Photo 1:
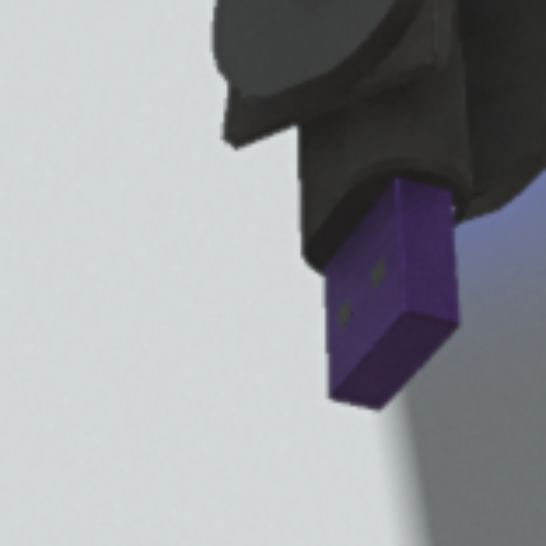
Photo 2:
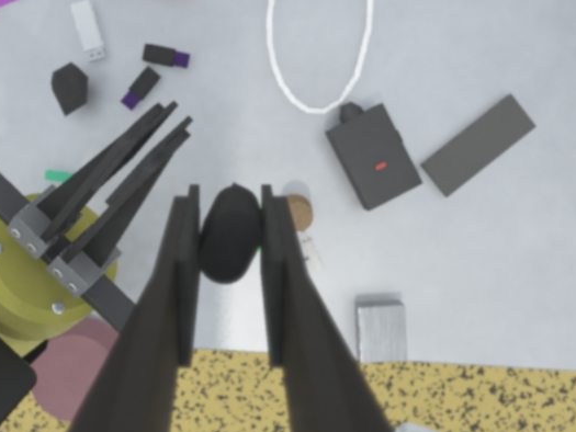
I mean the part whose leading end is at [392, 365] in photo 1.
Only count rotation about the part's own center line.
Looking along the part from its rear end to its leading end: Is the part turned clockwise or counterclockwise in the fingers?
clockwise
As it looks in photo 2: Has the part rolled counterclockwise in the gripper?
no
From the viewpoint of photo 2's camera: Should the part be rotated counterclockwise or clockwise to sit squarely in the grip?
counterclockwise
